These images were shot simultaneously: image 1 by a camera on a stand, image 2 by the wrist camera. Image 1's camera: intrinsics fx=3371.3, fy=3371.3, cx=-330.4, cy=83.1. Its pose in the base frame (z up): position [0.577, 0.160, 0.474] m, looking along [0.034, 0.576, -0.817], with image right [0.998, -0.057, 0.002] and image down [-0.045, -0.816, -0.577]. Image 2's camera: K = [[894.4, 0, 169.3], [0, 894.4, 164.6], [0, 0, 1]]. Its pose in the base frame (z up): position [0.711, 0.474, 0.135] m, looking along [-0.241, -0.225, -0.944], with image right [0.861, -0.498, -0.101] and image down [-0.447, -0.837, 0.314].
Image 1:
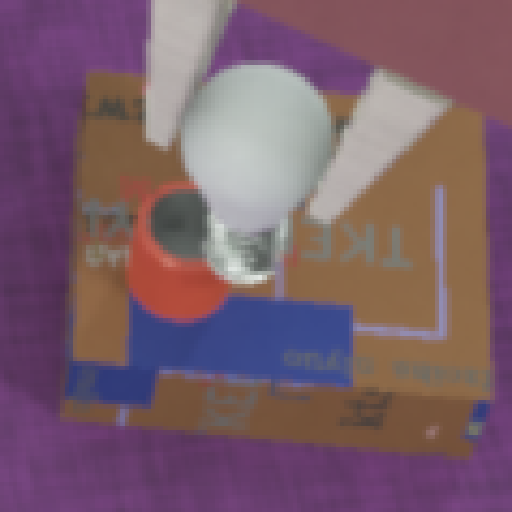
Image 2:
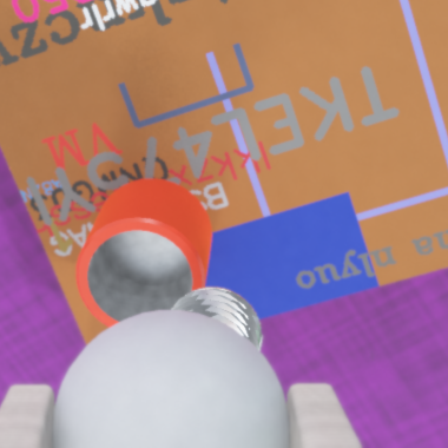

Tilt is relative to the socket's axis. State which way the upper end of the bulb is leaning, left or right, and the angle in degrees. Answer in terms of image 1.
Left, 5 degrees
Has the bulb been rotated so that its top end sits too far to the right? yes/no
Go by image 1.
no
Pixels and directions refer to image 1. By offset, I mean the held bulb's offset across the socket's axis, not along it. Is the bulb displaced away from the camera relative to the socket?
No
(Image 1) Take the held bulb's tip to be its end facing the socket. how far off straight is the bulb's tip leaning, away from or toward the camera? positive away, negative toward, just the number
-9°
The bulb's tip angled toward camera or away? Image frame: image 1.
toward
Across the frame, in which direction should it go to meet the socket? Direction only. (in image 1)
left
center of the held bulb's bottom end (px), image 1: (242, 255)
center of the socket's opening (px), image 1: (190, 224)
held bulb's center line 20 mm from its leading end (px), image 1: (253, 166)
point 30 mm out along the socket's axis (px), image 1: (216, 114)
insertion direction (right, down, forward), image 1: [0.00, 0.58, 0.82]
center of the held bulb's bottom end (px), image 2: (214, 331)
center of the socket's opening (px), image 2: (139, 279)
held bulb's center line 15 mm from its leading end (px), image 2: (192, 382)
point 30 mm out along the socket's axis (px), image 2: (97, 418)
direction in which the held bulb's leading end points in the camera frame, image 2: [0.21, -0.18, 0.96]
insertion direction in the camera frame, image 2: [0.10, -0.31, 0.94]
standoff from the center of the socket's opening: 4 mm
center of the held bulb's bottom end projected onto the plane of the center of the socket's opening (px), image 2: (216, 315)
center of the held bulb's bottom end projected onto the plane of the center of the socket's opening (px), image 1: (238, 270)
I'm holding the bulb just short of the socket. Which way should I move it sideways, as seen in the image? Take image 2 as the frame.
Left.
